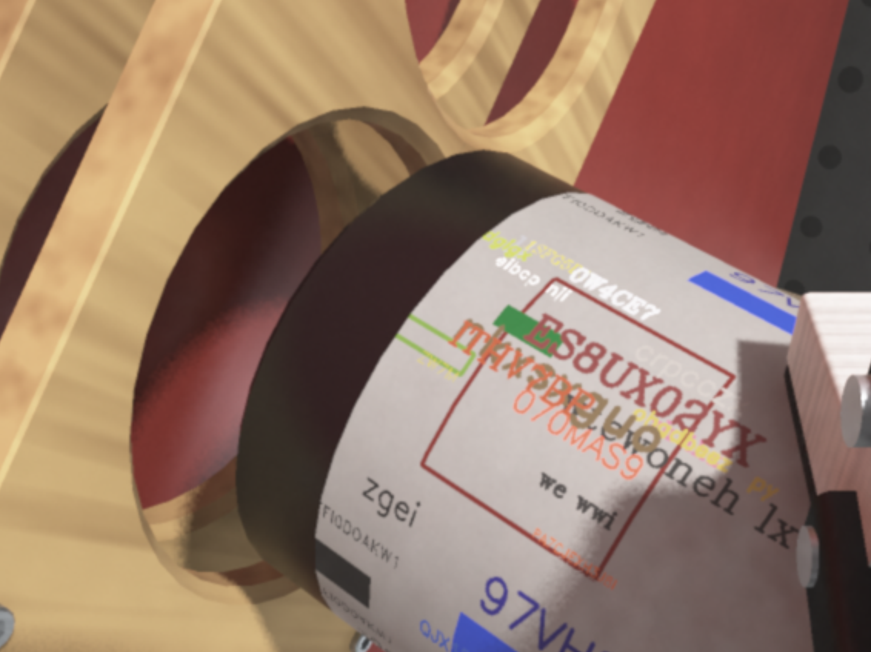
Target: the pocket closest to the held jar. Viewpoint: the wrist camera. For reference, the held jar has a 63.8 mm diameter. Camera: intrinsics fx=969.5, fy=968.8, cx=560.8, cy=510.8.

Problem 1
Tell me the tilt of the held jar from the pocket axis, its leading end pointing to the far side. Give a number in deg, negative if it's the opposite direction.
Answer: 1
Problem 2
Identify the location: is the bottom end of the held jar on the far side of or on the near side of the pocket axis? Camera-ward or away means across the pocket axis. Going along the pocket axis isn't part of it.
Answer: far side
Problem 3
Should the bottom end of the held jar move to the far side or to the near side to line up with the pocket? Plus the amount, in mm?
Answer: near side, 1.8 mm
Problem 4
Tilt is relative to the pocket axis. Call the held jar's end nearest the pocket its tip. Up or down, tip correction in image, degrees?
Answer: Down 9°
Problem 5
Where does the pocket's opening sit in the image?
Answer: (334, 373)
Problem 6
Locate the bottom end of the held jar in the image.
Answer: (408, 372)
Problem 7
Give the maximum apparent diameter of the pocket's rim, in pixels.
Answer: 489 px
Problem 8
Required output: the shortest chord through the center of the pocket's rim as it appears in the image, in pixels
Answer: 283 px
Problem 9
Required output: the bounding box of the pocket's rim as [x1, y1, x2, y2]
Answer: [145, 126, 464, 591]
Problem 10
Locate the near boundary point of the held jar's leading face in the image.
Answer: (280, 315)
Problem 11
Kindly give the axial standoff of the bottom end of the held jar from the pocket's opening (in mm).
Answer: 9.8 mm
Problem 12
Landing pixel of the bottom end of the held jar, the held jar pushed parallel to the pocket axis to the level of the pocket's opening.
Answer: (351, 349)
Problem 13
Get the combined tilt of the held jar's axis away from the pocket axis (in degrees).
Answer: 9°
